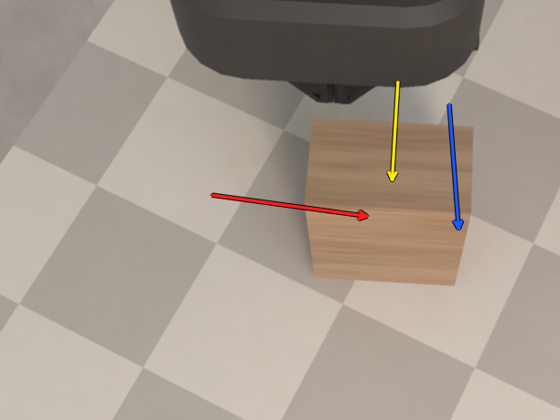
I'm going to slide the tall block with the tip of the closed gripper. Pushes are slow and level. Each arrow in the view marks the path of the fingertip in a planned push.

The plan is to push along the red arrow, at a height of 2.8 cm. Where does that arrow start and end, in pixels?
From (212, 195) to (366, 216)

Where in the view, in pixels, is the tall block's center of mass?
(388, 207)

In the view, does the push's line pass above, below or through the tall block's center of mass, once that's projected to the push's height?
Through it

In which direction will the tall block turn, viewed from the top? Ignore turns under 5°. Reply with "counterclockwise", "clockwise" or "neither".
neither
